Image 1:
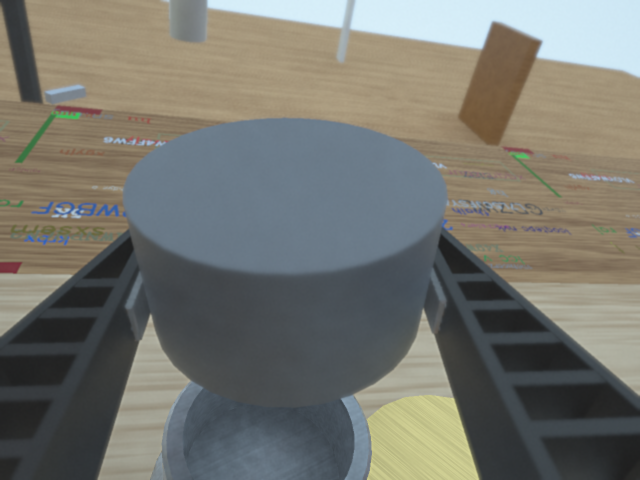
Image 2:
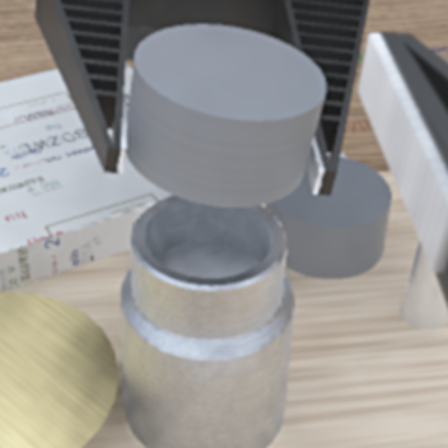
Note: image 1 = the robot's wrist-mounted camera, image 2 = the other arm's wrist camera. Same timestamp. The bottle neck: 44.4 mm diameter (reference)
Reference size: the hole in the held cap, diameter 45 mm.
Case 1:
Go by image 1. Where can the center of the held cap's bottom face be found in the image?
(289, 294)

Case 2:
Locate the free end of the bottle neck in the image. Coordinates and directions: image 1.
(271, 429)

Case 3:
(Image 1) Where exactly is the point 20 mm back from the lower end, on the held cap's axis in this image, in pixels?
(289, 201)

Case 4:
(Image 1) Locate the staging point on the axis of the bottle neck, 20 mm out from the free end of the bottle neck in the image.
(282, 369)

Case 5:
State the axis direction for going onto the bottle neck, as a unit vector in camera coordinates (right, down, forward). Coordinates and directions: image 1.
[-0.17, 0.80, 0.57]

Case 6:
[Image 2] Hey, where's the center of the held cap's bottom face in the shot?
(213, 151)

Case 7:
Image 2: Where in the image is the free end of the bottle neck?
(208, 234)

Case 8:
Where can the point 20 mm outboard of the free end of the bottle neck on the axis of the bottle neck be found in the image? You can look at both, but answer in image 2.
(210, 177)

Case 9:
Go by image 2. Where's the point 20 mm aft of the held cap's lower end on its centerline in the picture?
(227, 85)

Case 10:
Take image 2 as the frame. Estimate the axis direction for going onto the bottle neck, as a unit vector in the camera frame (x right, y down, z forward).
[0.01, 0.87, 0.50]

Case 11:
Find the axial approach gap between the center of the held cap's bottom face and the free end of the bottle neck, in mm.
32.9 mm

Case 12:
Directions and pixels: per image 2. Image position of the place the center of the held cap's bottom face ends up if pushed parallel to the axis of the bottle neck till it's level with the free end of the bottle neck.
(211, 249)

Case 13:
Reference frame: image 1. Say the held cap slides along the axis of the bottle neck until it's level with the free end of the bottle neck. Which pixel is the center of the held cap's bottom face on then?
(270, 402)

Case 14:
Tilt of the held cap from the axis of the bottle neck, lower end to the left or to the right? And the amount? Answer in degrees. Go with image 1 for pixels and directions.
Right, 8°

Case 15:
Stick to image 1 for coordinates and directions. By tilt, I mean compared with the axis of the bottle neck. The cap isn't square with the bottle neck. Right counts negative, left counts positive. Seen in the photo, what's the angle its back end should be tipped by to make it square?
-8°

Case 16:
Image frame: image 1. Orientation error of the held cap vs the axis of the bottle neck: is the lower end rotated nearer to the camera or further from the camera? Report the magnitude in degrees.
Further, 1°

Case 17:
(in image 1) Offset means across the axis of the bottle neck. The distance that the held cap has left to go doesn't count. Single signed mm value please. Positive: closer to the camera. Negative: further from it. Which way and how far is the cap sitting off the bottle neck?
-6.5

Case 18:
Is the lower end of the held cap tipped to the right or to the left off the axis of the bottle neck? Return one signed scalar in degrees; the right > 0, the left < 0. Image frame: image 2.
-8

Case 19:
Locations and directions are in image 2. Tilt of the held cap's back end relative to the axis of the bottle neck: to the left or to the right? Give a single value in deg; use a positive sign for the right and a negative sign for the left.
8
